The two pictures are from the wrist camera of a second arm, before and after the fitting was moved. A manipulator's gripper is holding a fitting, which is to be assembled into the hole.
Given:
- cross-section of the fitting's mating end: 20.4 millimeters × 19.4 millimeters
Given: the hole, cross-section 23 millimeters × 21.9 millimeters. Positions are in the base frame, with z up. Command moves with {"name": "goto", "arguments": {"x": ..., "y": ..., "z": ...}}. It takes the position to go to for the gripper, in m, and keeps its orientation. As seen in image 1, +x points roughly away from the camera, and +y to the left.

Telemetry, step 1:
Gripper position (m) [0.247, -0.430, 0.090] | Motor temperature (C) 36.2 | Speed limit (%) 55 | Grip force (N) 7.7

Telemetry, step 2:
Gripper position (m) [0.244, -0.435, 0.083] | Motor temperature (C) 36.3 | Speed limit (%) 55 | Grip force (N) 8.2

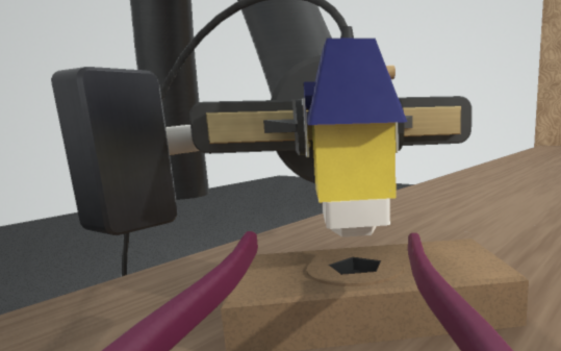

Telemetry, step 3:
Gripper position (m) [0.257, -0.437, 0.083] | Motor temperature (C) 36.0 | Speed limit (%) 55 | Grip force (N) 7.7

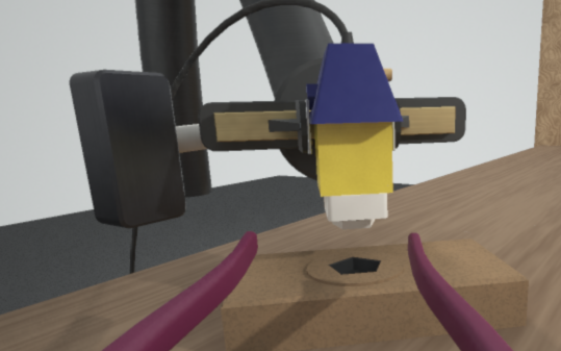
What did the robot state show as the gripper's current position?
[0.257, -0.437, 0.083]
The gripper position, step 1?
[0.247, -0.430, 0.090]
